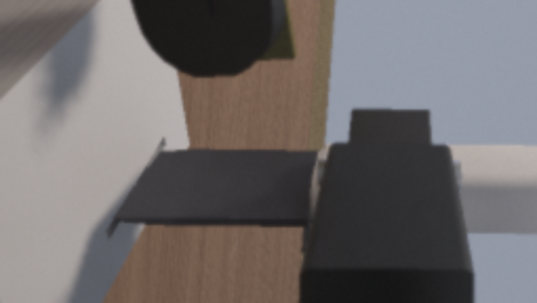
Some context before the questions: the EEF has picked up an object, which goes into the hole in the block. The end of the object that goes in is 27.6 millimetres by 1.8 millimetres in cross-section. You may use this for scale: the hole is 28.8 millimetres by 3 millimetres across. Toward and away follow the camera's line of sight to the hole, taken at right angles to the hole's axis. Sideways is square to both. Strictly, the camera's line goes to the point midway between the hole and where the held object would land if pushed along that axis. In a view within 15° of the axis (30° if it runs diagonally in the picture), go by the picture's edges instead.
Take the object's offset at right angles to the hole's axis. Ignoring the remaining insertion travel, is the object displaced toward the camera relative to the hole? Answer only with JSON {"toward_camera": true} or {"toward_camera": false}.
{"toward_camera": true}
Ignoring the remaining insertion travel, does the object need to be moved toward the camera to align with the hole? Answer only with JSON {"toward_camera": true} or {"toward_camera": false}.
{"toward_camera": false}
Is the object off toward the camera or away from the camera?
toward the camera
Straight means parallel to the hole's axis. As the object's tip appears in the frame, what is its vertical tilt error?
Tip tilted down
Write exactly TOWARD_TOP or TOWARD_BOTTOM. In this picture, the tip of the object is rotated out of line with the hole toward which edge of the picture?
TOWARD_BOTTOM
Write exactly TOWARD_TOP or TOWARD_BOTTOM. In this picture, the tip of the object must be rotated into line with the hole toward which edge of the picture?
TOWARD_TOP
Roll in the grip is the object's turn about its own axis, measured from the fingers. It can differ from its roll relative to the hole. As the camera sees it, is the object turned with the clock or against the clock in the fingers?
with
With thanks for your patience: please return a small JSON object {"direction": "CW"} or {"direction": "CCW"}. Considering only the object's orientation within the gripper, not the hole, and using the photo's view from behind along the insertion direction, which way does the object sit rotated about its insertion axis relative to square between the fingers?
{"direction": "CW"}
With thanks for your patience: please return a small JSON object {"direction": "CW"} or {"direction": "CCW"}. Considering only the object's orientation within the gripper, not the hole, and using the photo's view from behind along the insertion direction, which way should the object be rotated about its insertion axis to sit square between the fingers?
{"direction": "CCW"}
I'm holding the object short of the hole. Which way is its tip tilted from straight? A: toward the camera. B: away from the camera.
A
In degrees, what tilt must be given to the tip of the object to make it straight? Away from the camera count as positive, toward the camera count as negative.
+4°
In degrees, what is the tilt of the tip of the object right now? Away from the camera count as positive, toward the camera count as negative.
-4°
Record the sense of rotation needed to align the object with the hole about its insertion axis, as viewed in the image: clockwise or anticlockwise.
anticlockwise
